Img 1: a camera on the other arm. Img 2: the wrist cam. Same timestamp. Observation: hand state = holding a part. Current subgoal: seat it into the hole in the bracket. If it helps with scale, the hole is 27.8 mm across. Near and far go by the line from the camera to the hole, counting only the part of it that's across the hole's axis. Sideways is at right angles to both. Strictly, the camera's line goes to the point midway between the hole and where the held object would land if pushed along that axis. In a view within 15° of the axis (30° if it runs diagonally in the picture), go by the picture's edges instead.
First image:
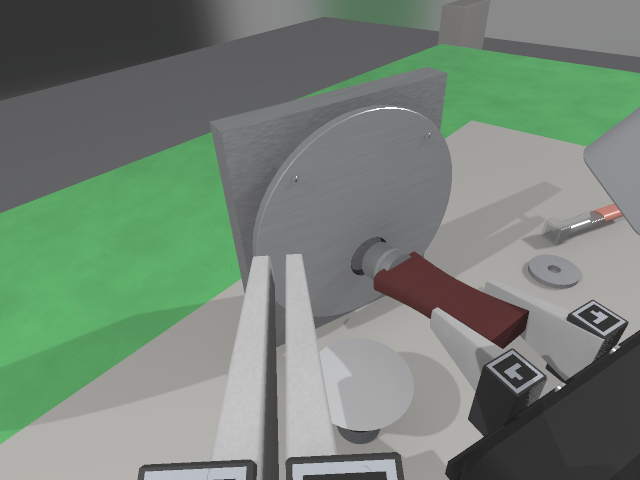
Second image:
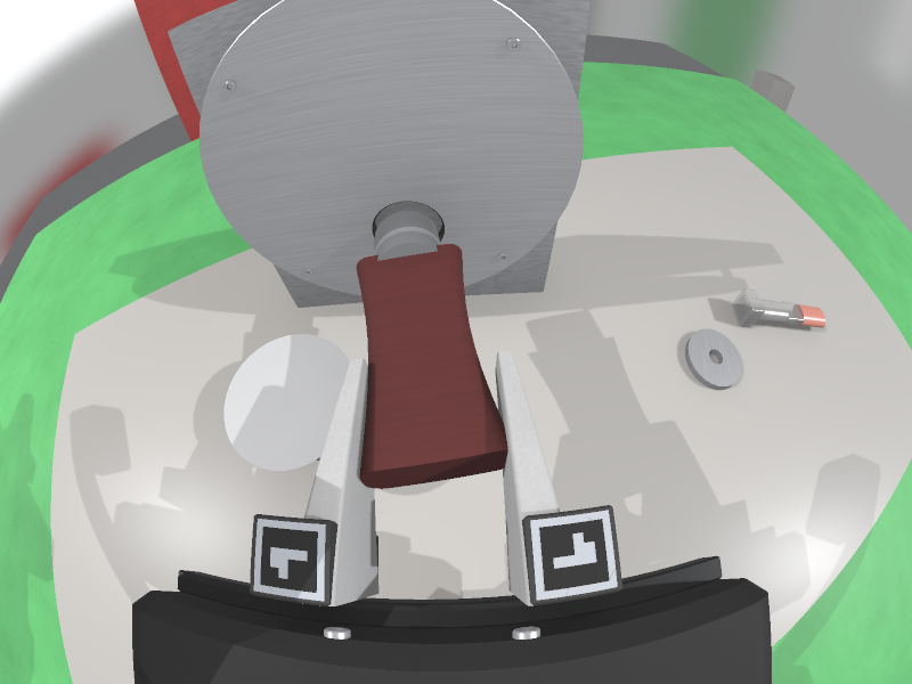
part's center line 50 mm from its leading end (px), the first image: (438, 295)
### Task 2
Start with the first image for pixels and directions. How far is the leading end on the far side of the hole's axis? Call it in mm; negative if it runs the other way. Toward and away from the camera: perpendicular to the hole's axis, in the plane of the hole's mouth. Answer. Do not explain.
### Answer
-2.2
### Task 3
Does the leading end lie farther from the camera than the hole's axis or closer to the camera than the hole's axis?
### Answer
closer
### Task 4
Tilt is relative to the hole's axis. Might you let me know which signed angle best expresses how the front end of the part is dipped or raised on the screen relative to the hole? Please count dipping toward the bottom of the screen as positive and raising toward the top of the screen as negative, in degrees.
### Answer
+9.2°
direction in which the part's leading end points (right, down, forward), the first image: [-0.59, -0.38, 0.72]
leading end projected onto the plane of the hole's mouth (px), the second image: (407, 225)
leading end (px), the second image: (406, 235)
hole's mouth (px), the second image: (408, 230)
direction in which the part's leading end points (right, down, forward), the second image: [-0.16, -0.78, 0.61]
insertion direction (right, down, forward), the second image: [-0.04, -0.84, 0.53]
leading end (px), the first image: (375, 258)
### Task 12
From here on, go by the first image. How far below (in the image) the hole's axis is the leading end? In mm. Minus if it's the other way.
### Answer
-1.4
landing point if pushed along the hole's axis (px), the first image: (369, 253)
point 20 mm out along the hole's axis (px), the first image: (388, 273)
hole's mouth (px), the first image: (369, 256)
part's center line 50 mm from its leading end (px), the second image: (419, 335)
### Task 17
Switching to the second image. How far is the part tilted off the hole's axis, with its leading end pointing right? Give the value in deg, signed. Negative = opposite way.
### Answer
-6.2
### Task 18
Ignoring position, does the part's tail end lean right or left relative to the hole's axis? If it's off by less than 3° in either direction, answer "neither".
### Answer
right
